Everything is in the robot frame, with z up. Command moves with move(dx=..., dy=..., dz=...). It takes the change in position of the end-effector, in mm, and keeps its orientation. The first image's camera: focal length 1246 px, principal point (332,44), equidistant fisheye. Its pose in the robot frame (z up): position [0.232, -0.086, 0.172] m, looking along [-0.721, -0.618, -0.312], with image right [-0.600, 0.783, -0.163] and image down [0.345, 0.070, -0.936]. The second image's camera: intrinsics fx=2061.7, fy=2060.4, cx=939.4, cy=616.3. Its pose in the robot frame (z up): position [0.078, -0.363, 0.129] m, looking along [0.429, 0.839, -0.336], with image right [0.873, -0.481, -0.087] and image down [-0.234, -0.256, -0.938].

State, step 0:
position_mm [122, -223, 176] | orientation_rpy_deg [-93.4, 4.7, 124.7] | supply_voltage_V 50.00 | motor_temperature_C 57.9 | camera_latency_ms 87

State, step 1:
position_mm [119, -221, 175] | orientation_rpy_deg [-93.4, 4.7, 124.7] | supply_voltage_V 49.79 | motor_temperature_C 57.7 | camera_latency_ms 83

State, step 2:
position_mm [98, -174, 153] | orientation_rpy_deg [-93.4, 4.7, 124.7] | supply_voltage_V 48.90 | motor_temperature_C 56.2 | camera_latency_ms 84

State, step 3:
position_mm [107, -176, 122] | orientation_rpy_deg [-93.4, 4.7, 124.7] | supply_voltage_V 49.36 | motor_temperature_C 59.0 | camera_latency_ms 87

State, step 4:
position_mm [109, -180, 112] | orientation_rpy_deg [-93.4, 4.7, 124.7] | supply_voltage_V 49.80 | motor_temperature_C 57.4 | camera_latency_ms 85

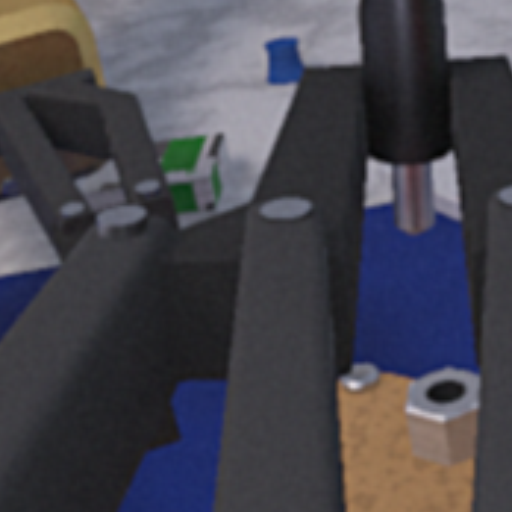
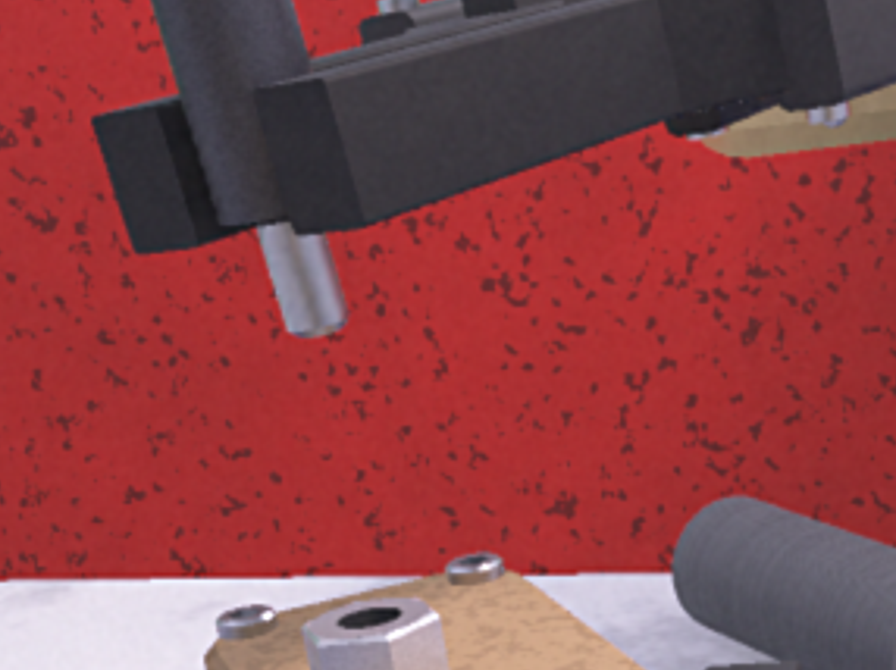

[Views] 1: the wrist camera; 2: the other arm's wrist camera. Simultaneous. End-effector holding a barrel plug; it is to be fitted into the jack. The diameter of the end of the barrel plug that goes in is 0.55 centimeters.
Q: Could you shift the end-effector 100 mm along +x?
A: move(dx=100, dy=0, dz=0)

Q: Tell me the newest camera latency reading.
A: 85 ms
